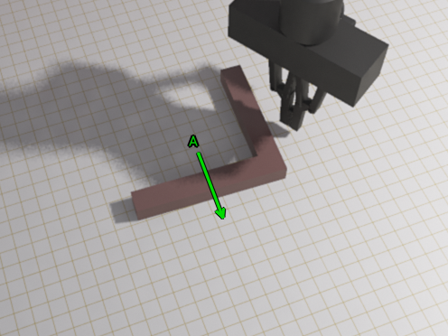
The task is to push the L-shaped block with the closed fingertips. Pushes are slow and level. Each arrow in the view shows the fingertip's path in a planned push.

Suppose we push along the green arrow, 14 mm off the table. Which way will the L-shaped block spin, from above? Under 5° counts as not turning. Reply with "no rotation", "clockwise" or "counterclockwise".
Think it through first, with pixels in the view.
The push goes from (198, 153) to (222, 217).
In the view, it goes mostly down.
The center of mass is at (226, 153).
The push's line passes left of the center of mass.
Pushing down, left of the center of mass, turns it counterclockwise.
Answer: counterclockwise
